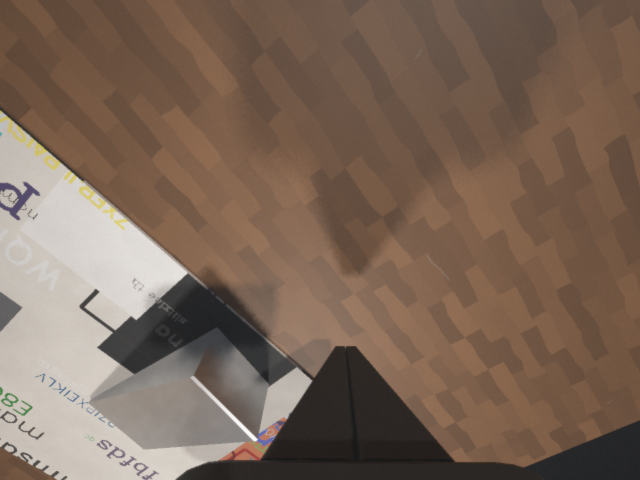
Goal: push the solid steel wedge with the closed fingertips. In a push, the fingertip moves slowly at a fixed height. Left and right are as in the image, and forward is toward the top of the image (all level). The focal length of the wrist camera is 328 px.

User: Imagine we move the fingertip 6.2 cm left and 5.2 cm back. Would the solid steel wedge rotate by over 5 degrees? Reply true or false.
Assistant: true

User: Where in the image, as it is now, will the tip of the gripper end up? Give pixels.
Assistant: [231, 429]

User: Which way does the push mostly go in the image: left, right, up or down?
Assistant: left

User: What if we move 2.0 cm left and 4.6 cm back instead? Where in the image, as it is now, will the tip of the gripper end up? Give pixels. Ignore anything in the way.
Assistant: [307, 424]

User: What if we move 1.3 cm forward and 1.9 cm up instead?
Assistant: [348, 364]

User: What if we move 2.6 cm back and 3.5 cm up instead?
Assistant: [348, 462]
